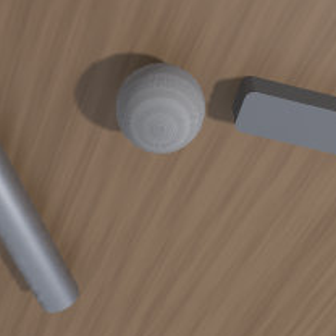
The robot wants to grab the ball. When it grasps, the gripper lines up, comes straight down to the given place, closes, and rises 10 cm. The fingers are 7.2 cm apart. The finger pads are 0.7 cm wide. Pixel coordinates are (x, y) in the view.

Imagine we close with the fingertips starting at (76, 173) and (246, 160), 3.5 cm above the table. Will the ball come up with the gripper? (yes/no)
no
